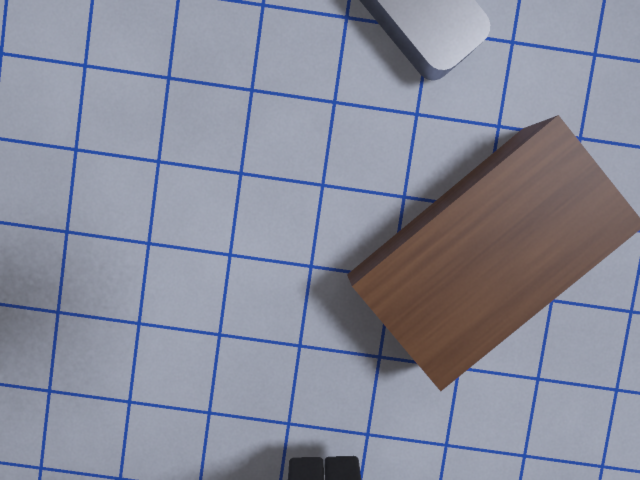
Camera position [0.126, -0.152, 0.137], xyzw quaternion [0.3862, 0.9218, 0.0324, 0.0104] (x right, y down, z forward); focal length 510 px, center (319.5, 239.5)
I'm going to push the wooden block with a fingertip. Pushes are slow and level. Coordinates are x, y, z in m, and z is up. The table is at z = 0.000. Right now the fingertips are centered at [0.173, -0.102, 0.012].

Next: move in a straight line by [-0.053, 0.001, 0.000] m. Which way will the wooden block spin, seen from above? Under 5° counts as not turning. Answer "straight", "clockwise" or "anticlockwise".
anticlockwise
